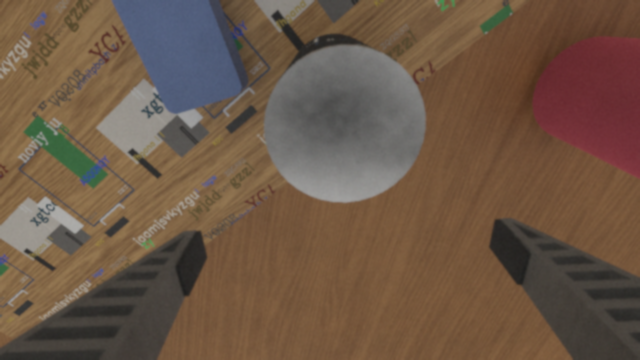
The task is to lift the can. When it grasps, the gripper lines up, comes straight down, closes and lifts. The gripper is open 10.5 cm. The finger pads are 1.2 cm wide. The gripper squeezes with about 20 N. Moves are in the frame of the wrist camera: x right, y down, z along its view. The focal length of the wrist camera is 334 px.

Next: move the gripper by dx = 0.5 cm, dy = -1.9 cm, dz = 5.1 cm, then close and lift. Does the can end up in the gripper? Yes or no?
No
